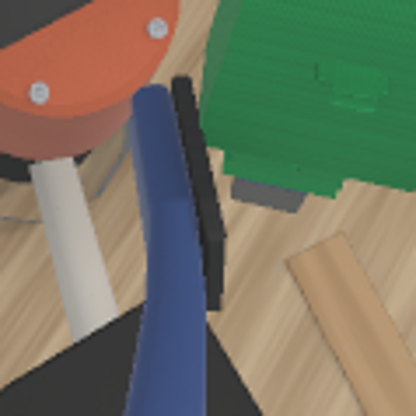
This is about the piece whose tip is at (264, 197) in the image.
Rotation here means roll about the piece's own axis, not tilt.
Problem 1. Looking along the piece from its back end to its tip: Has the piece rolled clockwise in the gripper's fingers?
yes

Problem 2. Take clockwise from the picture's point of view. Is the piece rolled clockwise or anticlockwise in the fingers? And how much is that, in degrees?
13 degrees clockwise
